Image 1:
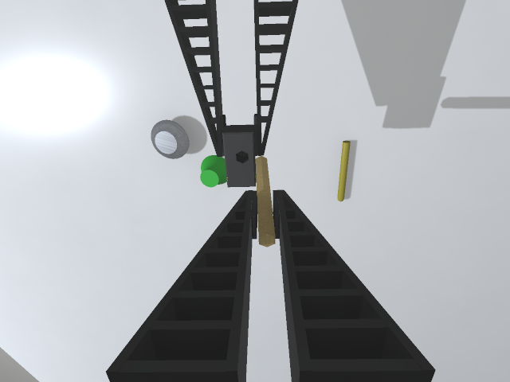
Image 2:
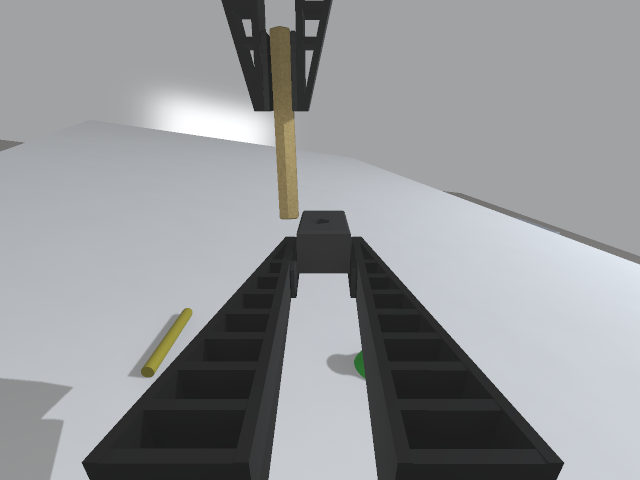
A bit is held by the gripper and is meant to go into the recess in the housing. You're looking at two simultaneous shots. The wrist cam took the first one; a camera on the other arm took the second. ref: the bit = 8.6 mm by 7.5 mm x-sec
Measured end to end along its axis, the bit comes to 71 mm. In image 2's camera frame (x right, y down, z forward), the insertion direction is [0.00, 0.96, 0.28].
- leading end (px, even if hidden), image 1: (261, 161)
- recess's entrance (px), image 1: (242, 157)
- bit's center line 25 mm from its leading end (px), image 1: (262, 182)
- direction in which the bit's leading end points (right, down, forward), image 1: [-0.03, -0.59, 0.81]
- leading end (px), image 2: (289, 218)
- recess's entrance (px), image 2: (319, 221)
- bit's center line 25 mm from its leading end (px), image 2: (286, 155)
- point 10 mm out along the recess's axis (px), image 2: (319, 196)
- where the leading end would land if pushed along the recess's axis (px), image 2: (289, 219)
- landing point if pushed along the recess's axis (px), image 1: (261, 160)
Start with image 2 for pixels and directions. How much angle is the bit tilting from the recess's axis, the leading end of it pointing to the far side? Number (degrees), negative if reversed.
-6
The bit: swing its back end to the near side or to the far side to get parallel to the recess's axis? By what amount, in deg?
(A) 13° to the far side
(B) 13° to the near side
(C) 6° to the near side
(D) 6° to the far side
C
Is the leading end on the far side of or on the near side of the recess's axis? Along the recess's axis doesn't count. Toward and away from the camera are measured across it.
far side
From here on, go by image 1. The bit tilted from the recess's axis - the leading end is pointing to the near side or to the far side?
near side
